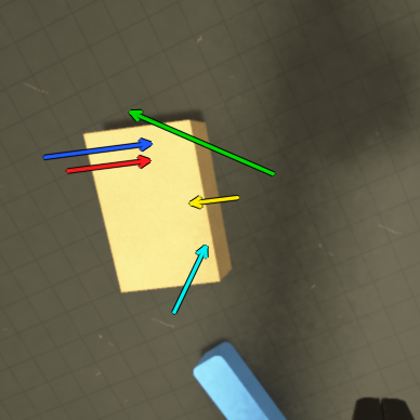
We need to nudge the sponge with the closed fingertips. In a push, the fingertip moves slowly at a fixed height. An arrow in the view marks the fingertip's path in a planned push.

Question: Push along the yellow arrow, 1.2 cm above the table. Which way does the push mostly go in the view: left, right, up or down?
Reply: left

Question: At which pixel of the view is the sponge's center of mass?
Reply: (163, 206)

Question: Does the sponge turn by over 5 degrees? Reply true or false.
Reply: false
